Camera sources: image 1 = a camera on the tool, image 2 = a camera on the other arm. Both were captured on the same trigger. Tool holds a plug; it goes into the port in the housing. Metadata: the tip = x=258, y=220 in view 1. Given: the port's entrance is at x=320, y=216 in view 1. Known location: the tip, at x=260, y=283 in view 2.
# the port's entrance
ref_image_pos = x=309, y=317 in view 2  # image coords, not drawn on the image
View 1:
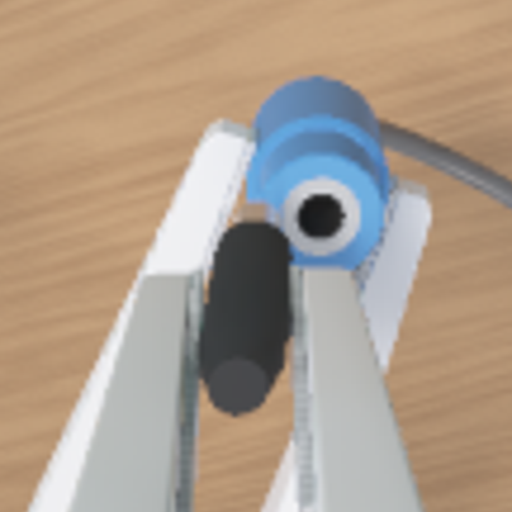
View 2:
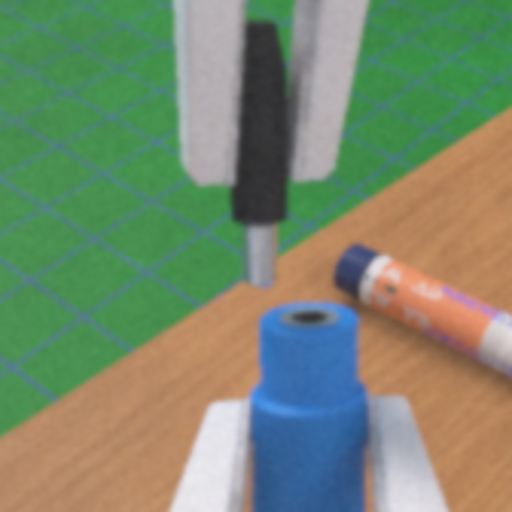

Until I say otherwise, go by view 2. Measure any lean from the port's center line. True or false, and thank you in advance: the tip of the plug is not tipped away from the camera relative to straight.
False
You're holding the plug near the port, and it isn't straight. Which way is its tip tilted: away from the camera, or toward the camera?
away
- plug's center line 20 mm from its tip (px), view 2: x=258, y=161
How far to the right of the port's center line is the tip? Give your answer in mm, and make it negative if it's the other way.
-8
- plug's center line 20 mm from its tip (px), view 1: x=249, y=290
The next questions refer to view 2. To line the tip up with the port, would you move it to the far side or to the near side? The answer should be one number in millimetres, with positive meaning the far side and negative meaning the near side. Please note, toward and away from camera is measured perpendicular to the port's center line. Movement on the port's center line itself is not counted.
+1
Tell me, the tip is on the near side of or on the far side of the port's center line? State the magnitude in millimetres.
near side, 1 mm
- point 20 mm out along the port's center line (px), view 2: x=309, y=196
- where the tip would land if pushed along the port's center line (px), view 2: x=260, y=320
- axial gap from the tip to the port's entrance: 6 mm
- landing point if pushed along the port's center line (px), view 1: x=258, y=204
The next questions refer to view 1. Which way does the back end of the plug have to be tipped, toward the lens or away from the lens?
Toward the lens
